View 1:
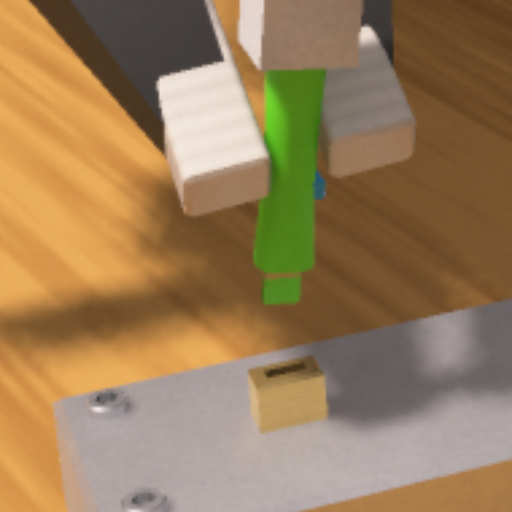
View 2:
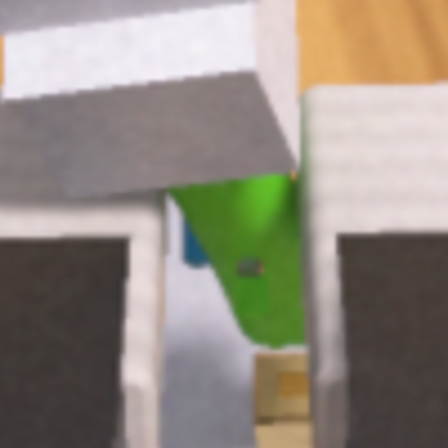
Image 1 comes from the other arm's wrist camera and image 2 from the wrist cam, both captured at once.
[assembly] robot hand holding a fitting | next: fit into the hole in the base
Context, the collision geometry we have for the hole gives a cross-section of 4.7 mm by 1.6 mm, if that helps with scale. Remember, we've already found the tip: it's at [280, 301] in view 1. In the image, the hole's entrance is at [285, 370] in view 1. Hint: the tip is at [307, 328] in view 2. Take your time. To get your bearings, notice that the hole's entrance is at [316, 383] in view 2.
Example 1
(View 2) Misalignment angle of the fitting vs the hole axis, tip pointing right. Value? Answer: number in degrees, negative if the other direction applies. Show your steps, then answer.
Tip at [307, 328]
30 mm back along its center line: [179, 81]
If it were straight, that would be at [273, 73]
The difference has a component of 94.8 px left
At about 22.12 px/mm, that's 94.8 / 22.12 = 4.3 mm
Its tail end leans asin(4.3 / 30) = 8° that way, so its tip points right
Answer: 8
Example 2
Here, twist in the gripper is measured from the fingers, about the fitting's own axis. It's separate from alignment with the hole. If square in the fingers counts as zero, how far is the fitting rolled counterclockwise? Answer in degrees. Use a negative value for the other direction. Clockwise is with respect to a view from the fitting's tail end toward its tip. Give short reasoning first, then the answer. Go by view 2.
Across its tip, its midline runs from [272, 332] to [342, 325]
Square in the fingers, that would run from [272, 332] to [342, 325]
So it's rolled about 0°
Answer: 0
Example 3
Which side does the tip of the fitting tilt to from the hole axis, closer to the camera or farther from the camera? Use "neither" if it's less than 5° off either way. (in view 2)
neither
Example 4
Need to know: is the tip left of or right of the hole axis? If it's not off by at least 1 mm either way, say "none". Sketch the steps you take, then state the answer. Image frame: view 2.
Tip at [307, 328], hole at [316, 383]
Gap along the axis ≈ 8.6 mm
Pushed straight in, it lands at [314, 383]
Its miss has a component of 1.5 px left
Scale that way ≈ 16.51 px/mm
Offset = 1.5 / 16.51 = 0.1 mm
Answer: none
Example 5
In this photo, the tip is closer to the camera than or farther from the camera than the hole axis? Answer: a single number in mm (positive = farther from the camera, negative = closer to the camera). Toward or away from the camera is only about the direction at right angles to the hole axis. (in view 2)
0.0
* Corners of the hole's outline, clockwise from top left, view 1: [263, 371], [303, 362], [307, 368], [267, 378]
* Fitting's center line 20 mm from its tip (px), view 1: [291, 133]
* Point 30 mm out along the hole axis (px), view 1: [263, 124]
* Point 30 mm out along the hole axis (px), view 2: [287, 160]
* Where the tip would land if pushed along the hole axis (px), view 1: [286, 370]
